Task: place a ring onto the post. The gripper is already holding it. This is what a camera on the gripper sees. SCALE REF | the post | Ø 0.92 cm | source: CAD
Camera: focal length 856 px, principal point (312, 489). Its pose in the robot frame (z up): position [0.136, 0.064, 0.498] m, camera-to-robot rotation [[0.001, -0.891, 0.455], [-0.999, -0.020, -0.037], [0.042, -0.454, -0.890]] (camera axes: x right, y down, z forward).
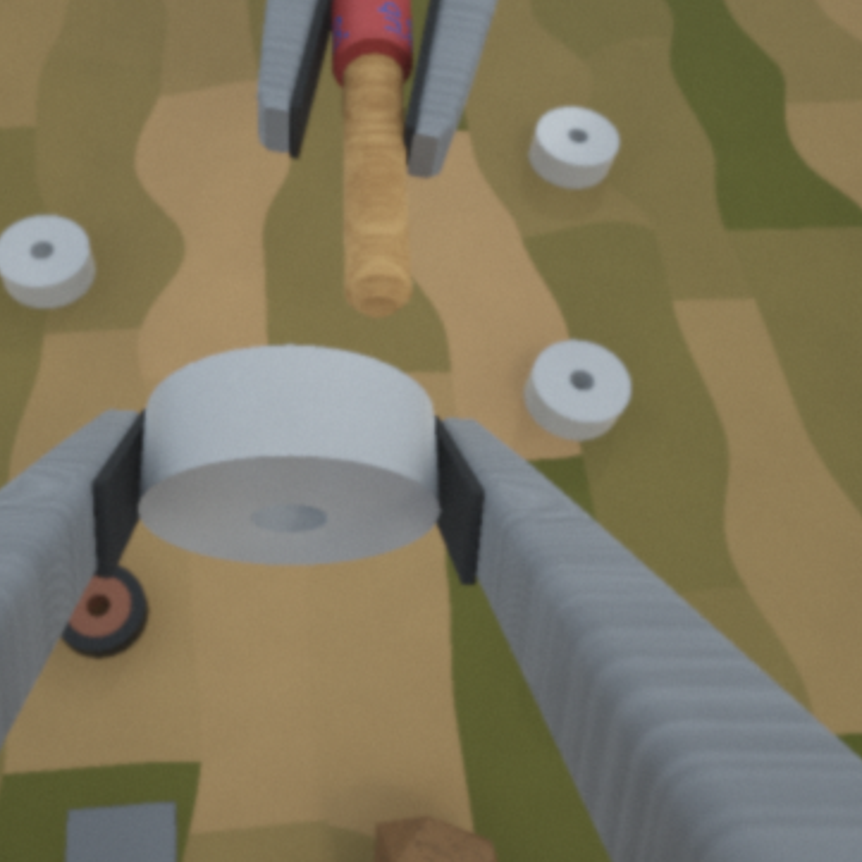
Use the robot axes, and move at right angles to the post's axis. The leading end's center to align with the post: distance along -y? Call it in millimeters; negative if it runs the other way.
11.9

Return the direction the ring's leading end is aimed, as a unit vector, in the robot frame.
[1.00, 0.01, 0.07]

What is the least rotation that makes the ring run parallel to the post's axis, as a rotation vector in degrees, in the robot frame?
[0, -2, 0]

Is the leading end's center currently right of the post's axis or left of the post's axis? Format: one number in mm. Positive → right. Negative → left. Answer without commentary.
-11.9

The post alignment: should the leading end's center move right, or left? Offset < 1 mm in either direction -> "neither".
right

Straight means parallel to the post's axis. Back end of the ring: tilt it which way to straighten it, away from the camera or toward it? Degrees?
Away from the camera, 2°

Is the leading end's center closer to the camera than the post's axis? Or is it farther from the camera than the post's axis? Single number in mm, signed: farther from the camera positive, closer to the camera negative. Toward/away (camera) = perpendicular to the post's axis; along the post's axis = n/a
-0.7

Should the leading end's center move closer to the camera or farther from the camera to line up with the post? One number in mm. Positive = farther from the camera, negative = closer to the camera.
0.7
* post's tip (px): (378, 307)
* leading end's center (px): (290, 421)
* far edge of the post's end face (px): (377, 317)
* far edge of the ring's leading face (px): (296, 478)
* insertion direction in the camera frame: [0.01, -0.94, 0.35]
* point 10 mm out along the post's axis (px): (380, 371)
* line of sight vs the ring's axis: 63°
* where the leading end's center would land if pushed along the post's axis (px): (292, 305)
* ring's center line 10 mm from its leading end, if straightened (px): (289, 493)
